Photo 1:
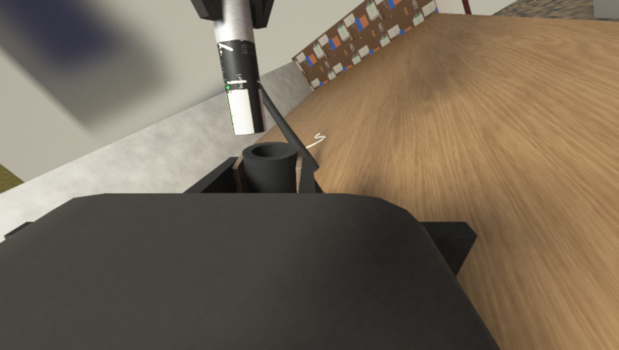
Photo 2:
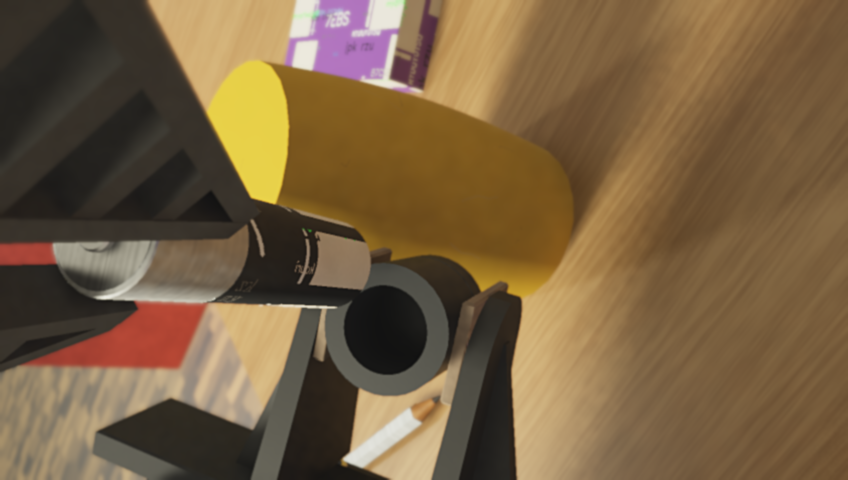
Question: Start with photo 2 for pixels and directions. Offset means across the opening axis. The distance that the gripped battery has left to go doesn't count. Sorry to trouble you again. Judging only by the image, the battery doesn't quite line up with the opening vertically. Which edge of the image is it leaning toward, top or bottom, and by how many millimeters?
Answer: Top, 12.8 mm
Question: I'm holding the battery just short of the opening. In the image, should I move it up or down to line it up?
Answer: down
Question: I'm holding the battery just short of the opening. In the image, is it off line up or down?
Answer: up
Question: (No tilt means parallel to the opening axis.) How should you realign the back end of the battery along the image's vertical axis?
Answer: Tilt it down
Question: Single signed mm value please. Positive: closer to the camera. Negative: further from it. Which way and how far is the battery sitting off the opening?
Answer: -3.8
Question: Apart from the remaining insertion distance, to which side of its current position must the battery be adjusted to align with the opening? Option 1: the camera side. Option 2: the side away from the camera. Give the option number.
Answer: 1
